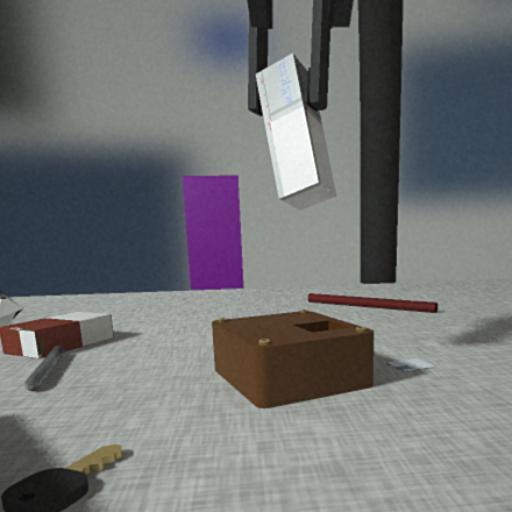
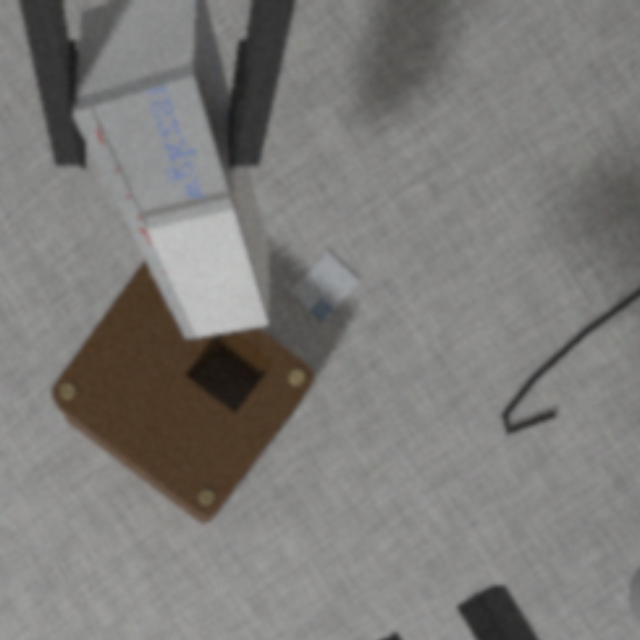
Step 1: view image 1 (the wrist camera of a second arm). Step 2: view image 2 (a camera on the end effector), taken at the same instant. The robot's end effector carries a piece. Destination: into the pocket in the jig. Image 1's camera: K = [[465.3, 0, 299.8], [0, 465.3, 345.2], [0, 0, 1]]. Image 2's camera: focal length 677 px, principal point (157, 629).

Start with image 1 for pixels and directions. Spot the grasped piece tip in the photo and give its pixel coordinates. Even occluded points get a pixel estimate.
(308, 197)
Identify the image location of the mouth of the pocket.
(321, 326)
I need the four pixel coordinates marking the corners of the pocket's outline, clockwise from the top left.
(292, 324), (328, 320), (351, 327), (312, 332)
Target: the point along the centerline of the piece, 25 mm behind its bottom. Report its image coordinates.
(298, 146)
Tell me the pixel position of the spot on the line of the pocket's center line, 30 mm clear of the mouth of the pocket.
(320, 263)
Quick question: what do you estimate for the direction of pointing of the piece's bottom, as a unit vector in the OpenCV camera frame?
[0.18, 0.98, -0.11]
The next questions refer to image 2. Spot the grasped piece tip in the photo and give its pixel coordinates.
(227, 295)
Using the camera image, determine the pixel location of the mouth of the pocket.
(229, 368)
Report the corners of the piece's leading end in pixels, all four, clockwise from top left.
(188, 266), (269, 249), (268, 325), (186, 339)
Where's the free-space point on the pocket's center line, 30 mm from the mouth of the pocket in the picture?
(236, 332)
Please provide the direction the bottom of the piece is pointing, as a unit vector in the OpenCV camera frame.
[0.33, 0.18, 0.93]
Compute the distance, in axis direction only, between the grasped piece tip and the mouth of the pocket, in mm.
59.3
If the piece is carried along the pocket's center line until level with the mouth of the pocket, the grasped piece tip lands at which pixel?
(215, 375)
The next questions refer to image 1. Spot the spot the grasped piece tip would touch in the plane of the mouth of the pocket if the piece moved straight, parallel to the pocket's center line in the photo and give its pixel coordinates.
(310, 326)
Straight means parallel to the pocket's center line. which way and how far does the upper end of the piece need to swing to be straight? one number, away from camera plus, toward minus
-20°
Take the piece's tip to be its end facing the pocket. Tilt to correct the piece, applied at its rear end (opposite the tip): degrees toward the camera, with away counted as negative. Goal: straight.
20°
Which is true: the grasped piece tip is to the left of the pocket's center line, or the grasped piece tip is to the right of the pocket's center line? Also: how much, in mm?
5.0 mm left
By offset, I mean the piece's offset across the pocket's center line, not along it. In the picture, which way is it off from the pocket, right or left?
left
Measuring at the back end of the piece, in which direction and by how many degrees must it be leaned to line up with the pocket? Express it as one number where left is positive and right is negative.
-10°
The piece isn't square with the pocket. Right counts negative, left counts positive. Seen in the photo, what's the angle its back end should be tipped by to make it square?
-10°
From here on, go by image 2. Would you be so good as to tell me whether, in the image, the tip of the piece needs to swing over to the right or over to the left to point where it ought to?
It needs to swing 19° over to the left.
